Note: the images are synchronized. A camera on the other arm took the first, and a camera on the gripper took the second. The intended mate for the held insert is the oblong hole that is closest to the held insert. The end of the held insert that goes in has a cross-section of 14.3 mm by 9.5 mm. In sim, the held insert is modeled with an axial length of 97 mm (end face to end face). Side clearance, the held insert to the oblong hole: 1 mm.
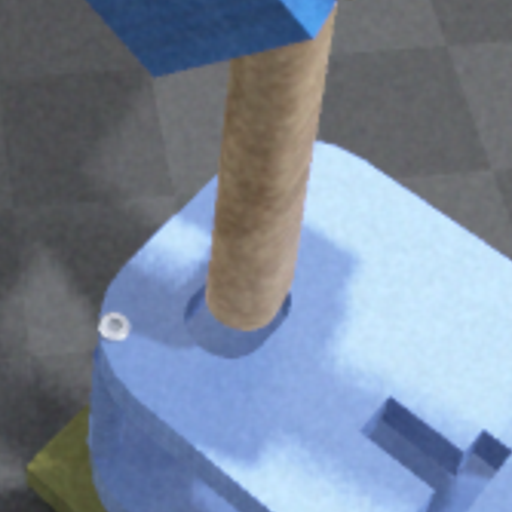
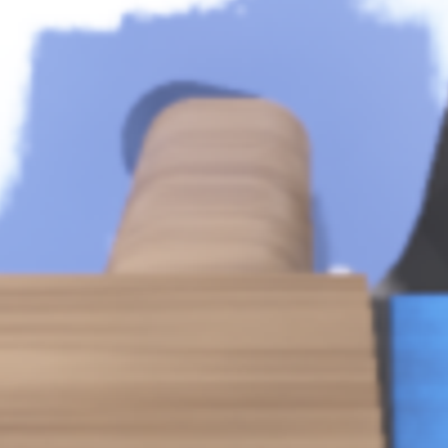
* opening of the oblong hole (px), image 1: (238, 308)
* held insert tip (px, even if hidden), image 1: (249, 288)
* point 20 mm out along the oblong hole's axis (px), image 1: (252, 224)
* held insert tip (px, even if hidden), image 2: (228, 151)
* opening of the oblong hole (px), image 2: (211, 150)
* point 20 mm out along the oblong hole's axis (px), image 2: (211, 199)
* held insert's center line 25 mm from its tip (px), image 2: (216, 231)
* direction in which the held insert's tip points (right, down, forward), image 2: [0.00, -0.37, 0.93]
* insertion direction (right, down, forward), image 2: [-0.05, -0.33, 0.94]
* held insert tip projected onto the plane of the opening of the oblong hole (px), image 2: (227, 133)
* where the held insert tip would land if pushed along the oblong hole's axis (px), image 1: (243, 321)
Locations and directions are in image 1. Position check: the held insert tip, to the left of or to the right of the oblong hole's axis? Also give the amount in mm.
1.0 mm right
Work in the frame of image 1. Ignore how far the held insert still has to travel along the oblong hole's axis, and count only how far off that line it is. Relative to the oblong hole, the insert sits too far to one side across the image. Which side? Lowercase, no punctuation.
right
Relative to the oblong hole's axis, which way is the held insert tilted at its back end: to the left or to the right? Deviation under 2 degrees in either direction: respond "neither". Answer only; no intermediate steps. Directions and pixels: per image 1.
neither
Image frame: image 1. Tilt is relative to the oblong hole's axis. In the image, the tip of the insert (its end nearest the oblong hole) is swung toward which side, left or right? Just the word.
right
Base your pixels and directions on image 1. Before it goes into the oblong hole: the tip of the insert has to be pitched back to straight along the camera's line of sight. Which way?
Away from the lens
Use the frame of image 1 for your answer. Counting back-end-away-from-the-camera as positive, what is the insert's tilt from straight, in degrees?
3 degrees
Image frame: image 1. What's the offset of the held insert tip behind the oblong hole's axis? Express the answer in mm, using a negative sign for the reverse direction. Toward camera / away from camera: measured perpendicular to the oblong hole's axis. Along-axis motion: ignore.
-1.9
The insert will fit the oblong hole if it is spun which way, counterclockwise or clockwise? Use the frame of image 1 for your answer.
clockwise
